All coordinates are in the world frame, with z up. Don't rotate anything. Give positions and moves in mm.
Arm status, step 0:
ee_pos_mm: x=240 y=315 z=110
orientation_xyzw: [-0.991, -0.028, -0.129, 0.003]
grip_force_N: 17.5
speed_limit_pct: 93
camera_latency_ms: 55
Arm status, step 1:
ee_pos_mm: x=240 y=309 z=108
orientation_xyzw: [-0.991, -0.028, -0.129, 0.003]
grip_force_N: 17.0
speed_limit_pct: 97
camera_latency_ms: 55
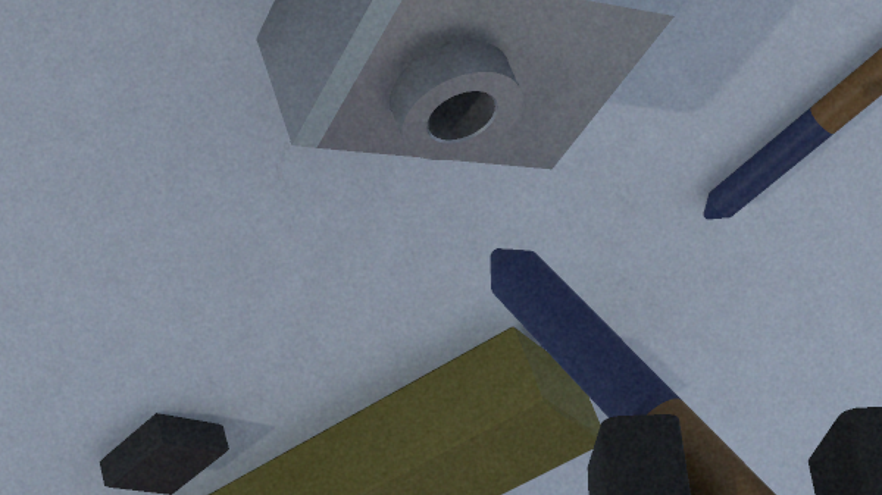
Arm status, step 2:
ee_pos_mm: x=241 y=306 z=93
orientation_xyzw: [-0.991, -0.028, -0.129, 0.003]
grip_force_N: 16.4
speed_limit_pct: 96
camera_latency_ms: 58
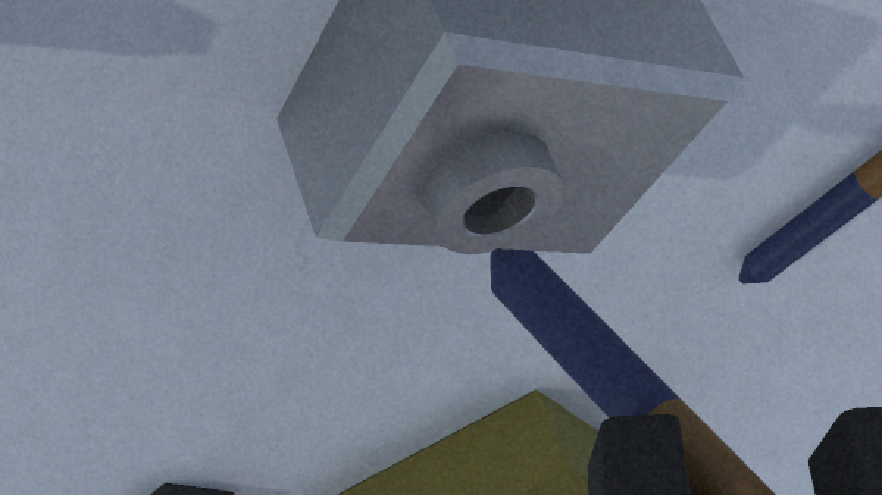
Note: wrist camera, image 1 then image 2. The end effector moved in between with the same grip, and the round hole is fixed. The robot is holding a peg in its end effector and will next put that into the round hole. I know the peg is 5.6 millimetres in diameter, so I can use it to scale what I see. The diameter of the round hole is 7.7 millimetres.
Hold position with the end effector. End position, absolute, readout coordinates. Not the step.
x=241 y=306 z=93
